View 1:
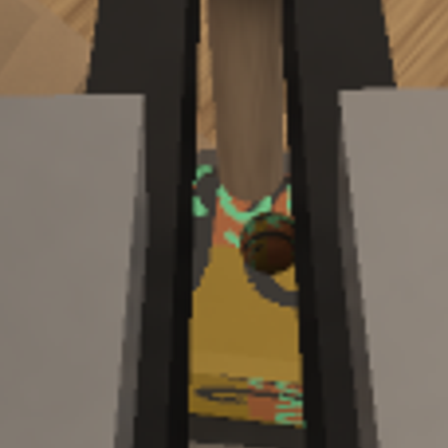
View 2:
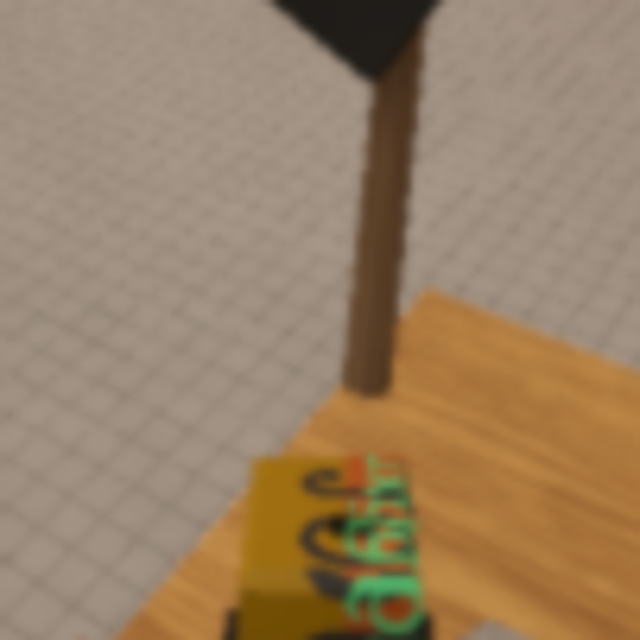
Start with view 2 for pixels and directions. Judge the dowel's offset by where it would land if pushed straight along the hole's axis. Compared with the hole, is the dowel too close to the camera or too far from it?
Too far

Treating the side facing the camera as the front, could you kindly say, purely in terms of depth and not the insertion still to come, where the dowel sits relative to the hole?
Behind it

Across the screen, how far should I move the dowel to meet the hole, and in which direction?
1.2 mm to the left

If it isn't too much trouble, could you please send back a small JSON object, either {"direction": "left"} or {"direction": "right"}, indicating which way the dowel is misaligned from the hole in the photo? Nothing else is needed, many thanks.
{"direction": "right"}

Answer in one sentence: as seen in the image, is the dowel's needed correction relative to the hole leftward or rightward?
Its needed correction is leftward.

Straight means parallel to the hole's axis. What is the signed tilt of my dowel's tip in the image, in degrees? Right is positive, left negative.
-5.6°

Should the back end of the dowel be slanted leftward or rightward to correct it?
It should be slanted leftward.
